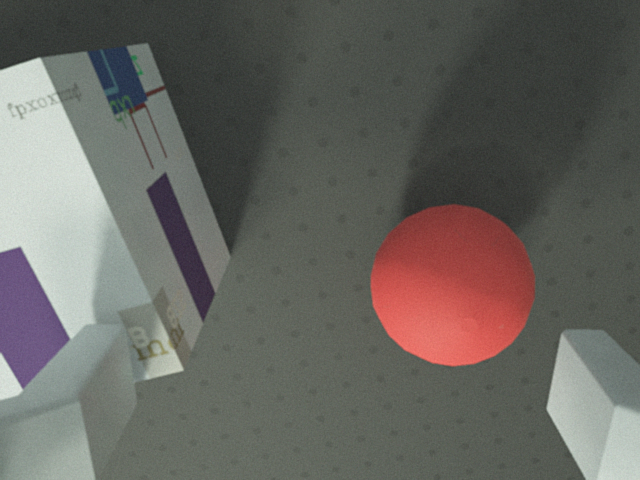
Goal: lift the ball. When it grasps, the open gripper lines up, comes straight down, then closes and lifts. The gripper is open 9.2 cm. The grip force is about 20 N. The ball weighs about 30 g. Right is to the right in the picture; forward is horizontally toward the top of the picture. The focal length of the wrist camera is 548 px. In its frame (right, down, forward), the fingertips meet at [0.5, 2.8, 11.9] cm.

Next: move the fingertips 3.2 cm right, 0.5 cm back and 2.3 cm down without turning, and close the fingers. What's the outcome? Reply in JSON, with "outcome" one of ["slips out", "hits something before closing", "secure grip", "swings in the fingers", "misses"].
{"outcome": "slips out"}

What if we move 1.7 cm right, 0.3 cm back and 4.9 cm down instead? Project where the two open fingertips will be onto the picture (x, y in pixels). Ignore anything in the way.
[241, 281] and [547, 284]

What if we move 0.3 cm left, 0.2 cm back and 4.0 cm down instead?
[168, 291] and [487, 294]

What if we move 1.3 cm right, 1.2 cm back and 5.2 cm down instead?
[234, 303] and [528, 306]

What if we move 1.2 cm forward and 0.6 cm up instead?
[113, 336] and [575, 342]

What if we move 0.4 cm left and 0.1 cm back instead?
[116, 371] and [536, 376]
